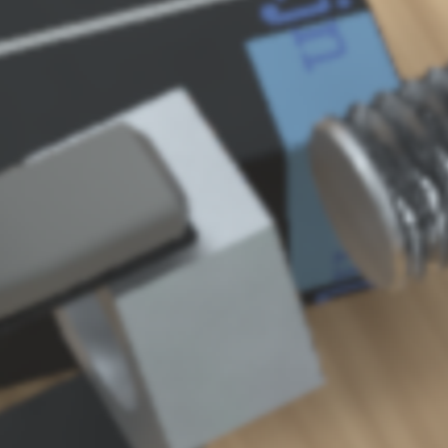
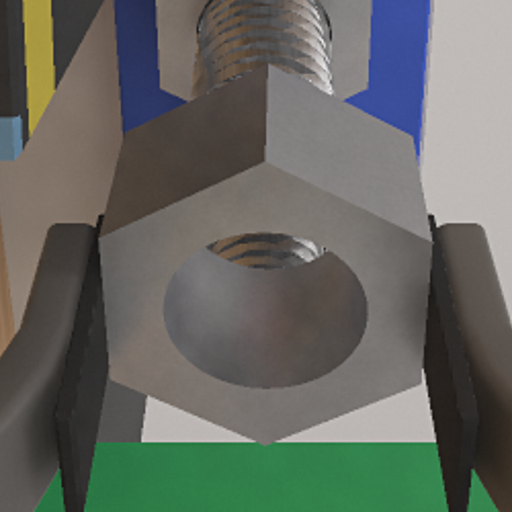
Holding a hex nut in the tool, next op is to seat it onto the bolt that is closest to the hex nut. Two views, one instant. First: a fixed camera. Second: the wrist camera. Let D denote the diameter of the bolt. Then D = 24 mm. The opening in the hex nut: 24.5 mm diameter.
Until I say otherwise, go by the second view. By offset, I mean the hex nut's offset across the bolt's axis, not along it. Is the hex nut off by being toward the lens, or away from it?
Toward the lens, 1.7 mm.

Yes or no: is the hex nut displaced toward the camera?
Yes

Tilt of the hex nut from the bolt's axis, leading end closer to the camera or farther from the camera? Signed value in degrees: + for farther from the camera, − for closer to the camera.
0

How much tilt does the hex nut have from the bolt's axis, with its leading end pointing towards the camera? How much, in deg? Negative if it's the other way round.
0

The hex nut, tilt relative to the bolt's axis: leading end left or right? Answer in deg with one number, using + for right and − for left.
1

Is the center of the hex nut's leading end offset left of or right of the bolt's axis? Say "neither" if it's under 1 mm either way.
neither

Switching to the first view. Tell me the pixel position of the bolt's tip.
(350, 209)

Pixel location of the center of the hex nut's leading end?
(236, 247)

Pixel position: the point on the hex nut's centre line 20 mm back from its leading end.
(91, 317)

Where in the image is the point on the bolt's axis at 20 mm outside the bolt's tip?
(209, 277)

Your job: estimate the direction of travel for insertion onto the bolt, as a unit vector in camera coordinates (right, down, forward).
[0.86, -0.43, 0.29]

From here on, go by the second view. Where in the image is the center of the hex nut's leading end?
(268, 199)

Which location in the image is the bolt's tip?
(263, 142)

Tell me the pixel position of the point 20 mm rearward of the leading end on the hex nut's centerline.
(265, 311)

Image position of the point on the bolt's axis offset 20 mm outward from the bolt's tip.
(263, 234)

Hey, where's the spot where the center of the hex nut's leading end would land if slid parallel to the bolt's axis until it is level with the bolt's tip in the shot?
(267, 133)

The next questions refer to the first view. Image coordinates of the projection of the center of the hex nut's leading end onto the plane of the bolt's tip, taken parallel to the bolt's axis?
(343, 196)
